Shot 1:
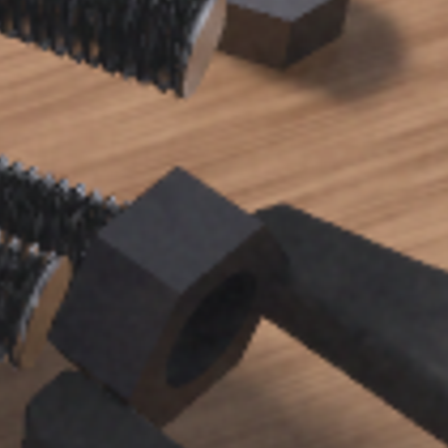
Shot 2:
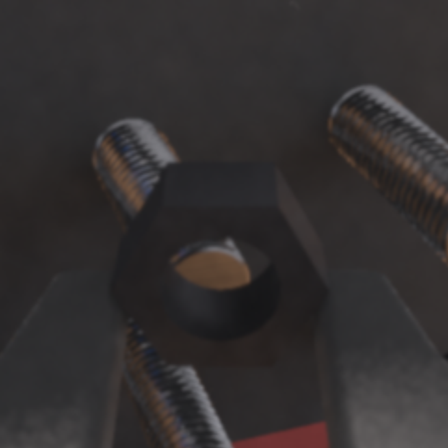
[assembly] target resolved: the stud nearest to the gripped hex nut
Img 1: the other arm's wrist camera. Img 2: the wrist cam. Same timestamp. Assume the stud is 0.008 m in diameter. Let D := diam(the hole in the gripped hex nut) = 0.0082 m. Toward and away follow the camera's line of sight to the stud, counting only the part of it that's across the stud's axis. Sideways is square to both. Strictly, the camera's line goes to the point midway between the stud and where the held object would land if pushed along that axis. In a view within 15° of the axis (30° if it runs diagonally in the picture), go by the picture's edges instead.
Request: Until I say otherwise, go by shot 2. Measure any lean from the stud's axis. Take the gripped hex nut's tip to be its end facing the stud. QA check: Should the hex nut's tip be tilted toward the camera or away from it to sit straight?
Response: The tip should be tilted 9° toward the camera.
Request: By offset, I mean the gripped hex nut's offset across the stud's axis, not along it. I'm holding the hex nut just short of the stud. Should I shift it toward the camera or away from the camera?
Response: I should shift it away from the camera.
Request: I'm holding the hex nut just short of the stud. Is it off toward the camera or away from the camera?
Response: It's off toward the camera.
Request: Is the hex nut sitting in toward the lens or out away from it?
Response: in
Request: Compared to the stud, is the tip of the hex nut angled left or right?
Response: Right.
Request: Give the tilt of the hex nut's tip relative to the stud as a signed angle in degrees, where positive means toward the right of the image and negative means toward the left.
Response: +16°
